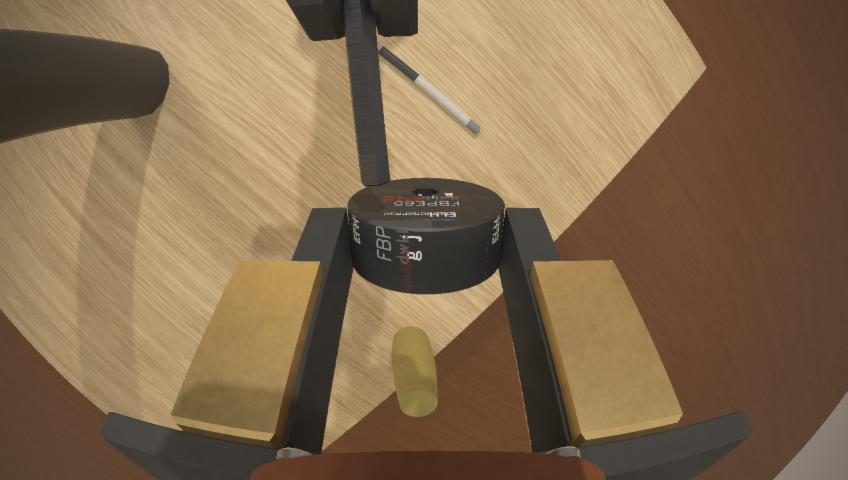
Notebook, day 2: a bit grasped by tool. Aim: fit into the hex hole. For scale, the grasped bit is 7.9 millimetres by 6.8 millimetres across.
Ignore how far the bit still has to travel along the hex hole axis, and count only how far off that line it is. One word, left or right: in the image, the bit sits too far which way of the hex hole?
left
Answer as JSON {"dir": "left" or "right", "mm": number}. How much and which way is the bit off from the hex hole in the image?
{"dir": "left", "mm": 13.5}
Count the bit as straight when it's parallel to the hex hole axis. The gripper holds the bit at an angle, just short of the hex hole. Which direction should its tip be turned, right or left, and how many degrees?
Left, 4 degrees
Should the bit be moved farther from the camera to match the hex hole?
Yes
